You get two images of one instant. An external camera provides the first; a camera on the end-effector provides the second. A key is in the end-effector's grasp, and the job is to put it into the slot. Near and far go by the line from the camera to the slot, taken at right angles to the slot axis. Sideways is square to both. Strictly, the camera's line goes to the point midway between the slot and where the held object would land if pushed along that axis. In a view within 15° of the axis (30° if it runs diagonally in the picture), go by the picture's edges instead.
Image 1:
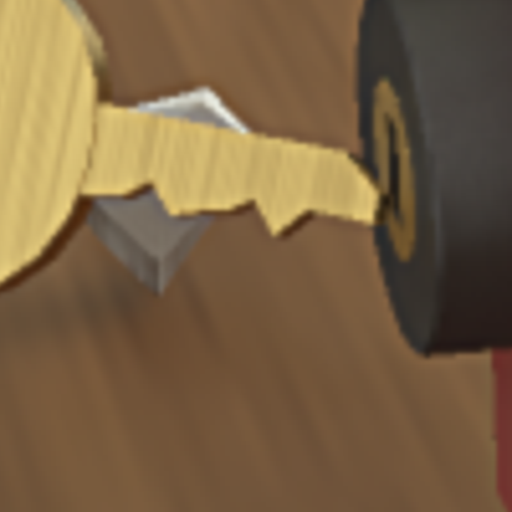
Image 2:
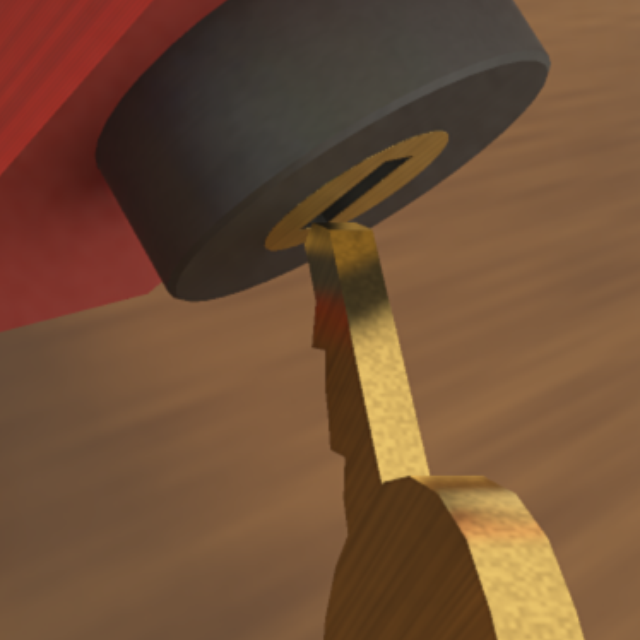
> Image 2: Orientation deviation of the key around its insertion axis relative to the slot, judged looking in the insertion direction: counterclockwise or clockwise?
counterclockwise
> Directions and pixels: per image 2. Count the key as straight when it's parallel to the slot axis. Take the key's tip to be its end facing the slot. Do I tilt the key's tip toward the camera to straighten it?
Yes.
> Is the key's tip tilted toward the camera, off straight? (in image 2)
No.
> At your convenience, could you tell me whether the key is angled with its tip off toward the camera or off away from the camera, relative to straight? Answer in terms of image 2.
Away
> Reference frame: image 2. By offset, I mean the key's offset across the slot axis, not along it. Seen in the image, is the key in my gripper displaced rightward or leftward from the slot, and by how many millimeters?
Leftward, 2.7 mm
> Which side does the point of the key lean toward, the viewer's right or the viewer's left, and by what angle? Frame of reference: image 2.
The viewer's right, 13°
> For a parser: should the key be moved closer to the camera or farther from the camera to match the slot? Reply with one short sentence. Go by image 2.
It should be moved closer to the camera.
